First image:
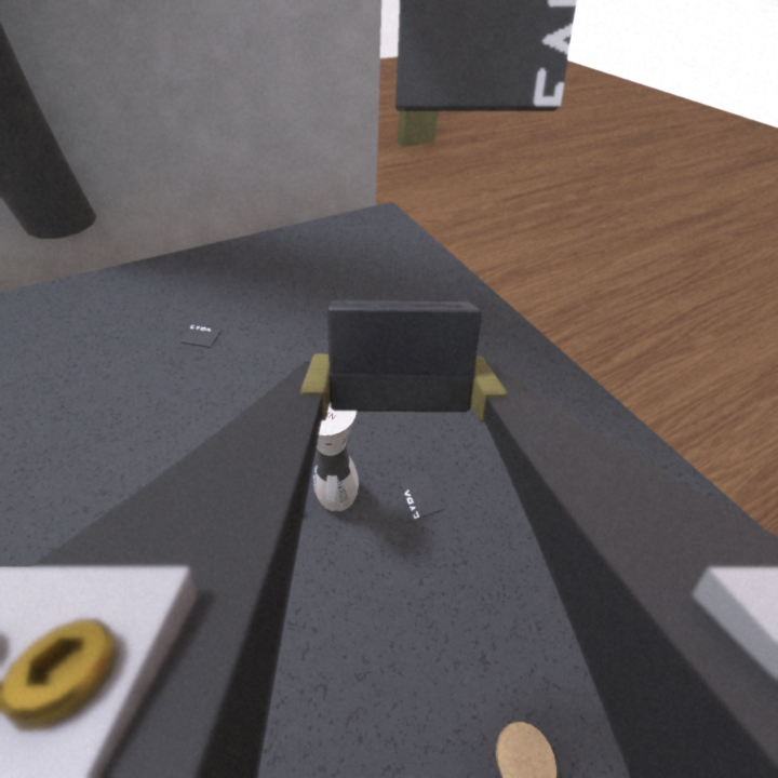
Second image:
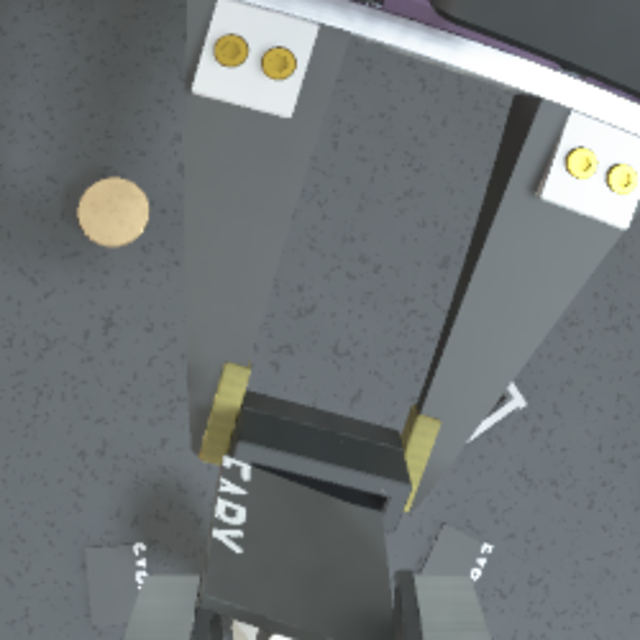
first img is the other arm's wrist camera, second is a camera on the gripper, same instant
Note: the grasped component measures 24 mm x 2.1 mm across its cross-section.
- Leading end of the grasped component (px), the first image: (475, 109)
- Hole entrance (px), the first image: (403, 304)
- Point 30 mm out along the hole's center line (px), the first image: (410, 145)
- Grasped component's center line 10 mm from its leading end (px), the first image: (483, 25)
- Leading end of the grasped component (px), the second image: (301, 491)
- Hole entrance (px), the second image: (318, 489)
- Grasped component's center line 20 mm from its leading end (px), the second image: (301, 574)
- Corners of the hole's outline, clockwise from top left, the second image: (252, 464), (387, 498), (382, 513), (248, 479)
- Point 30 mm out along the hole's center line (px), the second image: (324, 585)
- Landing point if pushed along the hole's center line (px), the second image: (299, 399)
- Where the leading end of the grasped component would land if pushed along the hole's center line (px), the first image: (455, 320)

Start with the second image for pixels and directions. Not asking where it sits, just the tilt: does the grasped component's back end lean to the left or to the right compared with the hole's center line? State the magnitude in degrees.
1° left

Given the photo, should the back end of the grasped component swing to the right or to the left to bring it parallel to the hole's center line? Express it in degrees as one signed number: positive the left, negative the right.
-1

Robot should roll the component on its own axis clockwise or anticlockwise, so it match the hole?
anticlockwise

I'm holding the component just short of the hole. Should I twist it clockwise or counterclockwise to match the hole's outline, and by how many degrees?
Counterclockwise, 7 degrees.

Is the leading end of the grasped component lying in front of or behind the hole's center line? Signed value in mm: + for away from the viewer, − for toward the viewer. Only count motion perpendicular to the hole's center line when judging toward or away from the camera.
-18

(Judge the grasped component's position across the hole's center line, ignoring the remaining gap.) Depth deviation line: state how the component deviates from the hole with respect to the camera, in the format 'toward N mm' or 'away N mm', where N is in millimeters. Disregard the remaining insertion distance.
toward 18 mm

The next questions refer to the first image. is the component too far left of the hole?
no
